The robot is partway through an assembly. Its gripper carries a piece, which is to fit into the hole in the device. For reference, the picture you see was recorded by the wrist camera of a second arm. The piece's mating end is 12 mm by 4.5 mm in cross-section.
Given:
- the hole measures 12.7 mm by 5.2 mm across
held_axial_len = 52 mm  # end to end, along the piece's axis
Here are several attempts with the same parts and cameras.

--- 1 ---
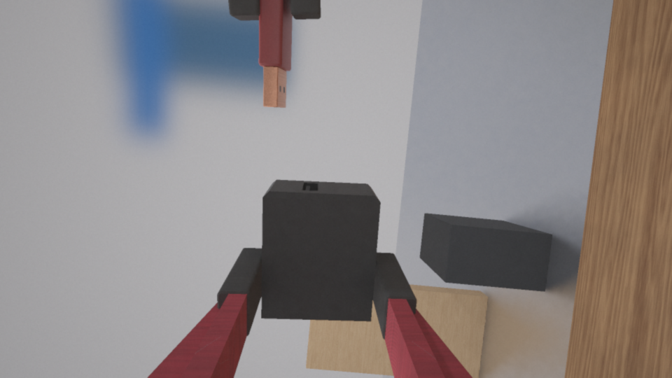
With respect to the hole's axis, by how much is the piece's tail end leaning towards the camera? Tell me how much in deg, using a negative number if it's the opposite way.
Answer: 0
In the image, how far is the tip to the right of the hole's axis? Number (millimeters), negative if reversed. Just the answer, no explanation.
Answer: -12.4
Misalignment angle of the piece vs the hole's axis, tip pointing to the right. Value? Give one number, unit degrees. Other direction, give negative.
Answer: 0
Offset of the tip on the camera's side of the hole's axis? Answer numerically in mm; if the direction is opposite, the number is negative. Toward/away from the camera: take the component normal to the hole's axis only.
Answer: 0.4
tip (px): (275, 107)
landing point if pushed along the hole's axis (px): (273, 185)
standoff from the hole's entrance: 25.9 mm

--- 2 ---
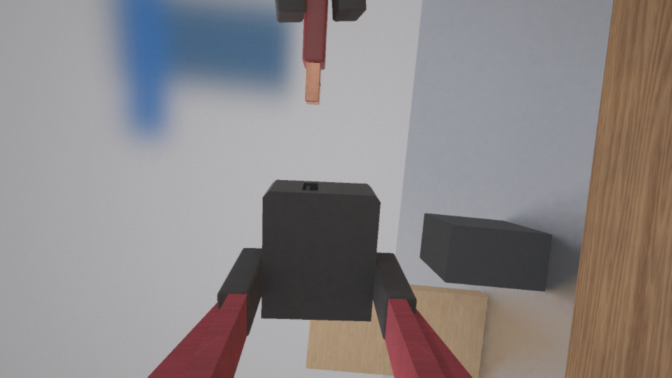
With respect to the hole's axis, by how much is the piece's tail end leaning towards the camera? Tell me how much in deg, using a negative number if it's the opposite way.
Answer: -4
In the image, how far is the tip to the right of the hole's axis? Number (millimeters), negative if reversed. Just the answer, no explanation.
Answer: -0.4
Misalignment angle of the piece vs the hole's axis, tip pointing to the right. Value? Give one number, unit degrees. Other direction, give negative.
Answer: 0
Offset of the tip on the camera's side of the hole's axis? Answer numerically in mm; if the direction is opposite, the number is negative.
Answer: -1.7
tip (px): (312, 103)
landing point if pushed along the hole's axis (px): (309, 185)
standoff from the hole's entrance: 27.8 mm

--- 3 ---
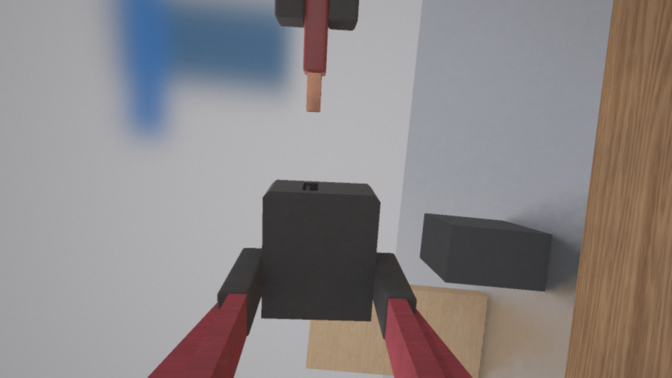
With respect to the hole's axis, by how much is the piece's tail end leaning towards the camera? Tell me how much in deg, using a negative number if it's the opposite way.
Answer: 0
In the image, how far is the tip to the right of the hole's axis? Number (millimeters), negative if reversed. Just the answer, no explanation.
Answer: 0.0
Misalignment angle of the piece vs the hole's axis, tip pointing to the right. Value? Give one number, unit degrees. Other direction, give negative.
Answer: 0
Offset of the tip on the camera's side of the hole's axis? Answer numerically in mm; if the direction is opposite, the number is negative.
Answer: 0.0
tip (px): (313, 111)
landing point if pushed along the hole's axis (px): (310, 186)
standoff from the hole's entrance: 25.0 mm

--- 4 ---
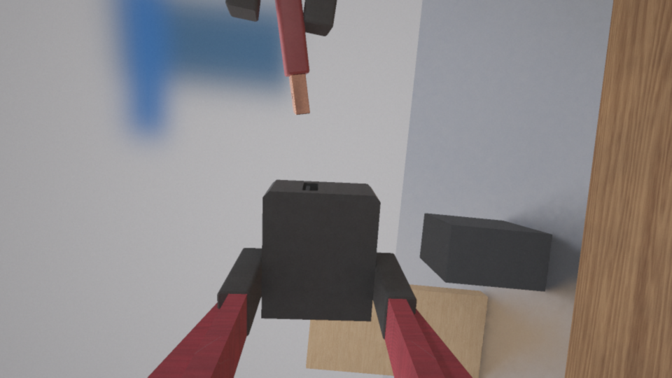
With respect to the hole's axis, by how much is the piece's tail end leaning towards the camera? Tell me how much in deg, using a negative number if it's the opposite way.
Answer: 3
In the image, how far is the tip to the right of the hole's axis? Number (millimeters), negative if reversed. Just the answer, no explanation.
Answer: -3.8
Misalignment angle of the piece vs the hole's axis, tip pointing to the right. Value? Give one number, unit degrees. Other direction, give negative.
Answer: 9
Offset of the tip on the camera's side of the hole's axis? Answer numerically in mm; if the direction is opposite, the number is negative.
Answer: 1.0
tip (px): (301, 113)
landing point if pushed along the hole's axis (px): (299, 186)
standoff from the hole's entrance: 24.4 mm

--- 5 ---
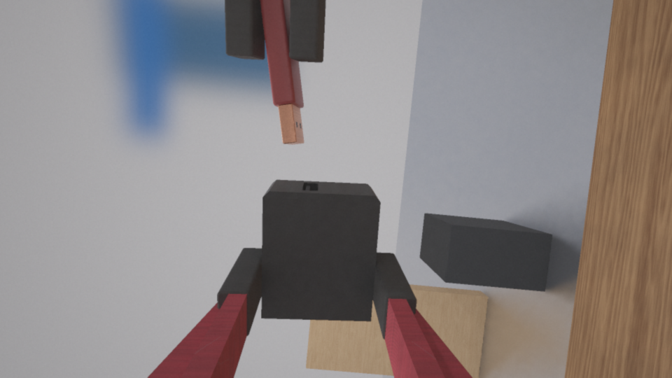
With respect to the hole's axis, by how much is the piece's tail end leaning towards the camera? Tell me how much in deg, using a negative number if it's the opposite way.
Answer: -8
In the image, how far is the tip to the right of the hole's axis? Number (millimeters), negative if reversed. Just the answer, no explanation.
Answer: -5.9
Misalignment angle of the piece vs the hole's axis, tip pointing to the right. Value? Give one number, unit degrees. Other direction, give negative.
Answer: 9
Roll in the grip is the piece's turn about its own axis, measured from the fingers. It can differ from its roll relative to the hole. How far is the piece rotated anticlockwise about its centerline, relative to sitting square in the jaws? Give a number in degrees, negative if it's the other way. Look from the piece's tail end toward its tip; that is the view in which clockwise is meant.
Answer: -1
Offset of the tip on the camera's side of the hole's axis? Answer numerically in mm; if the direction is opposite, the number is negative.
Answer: 2.2
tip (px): (294, 143)
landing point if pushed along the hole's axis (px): (292, 187)
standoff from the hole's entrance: 14.6 mm

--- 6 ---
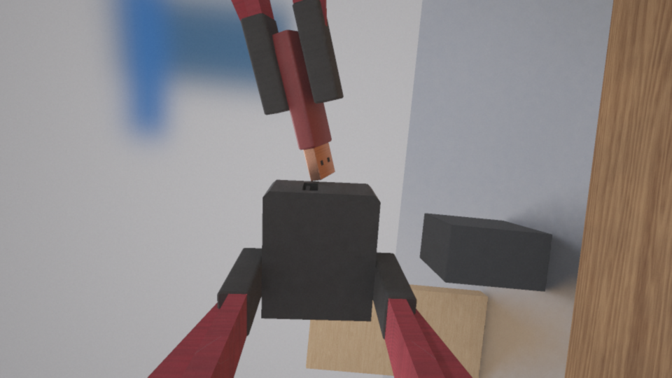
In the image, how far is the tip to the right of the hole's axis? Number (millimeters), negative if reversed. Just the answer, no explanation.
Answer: 4.5
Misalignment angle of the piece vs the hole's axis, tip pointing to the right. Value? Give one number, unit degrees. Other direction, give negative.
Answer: 15
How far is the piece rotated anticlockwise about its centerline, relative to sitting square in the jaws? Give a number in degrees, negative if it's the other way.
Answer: -17
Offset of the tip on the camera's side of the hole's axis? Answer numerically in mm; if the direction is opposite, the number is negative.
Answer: -13.0
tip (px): (323, 176)
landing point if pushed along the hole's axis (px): (323, 180)
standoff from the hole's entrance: 1.3 mm

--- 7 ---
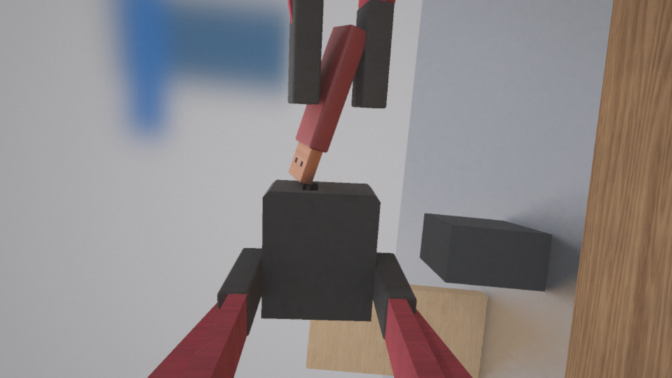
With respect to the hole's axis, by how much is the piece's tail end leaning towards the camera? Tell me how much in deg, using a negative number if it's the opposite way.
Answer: 0
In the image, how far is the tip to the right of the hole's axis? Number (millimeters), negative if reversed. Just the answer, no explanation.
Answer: -3.9
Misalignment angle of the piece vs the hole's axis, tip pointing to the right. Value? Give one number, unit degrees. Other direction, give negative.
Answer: -17
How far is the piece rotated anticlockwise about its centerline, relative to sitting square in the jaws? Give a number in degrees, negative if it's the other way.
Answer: 13
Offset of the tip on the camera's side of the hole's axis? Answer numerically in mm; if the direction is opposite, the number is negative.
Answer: -2.5
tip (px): (299, 178)
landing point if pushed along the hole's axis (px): (299, 184)
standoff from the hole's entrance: 2.1 mm

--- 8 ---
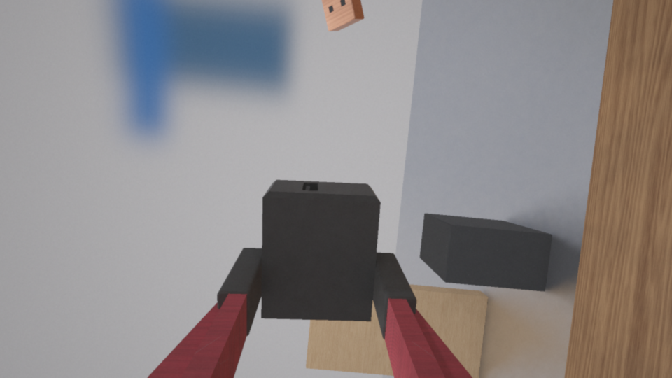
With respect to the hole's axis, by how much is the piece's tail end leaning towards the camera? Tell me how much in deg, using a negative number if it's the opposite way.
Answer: 0
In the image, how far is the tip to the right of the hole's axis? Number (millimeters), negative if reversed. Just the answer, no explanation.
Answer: 9.1
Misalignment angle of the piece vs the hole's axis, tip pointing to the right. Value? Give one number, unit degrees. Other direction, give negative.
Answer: 16
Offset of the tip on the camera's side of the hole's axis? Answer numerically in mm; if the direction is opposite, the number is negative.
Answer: 0.4
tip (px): (346, 25)
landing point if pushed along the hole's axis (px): (337, 188)
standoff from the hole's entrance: 52.0 mm
